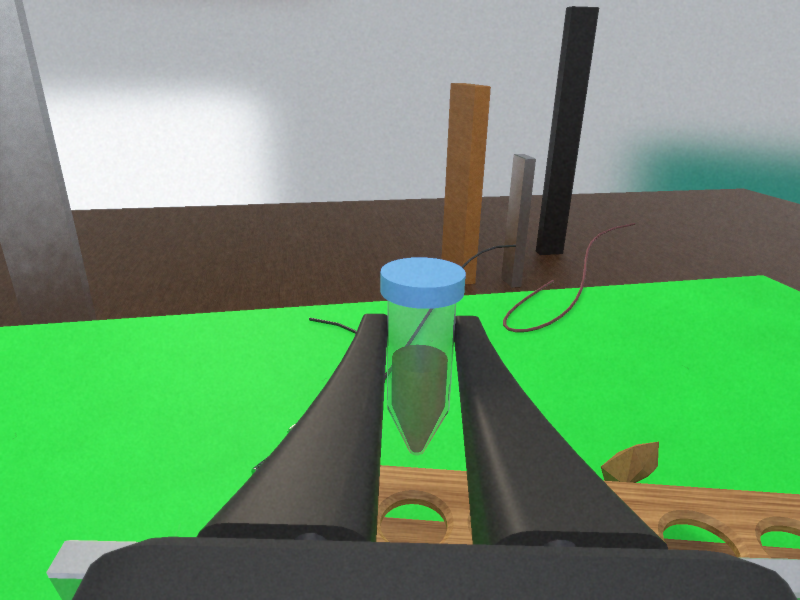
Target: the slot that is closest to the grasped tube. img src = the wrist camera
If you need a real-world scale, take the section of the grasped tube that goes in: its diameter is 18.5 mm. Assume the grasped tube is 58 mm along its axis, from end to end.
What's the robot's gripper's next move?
It's lined up and straight, so push it straight in.
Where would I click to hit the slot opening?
(413,518)
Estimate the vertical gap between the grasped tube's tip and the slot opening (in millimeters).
28
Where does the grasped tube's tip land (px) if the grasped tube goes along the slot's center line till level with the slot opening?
(413,519)
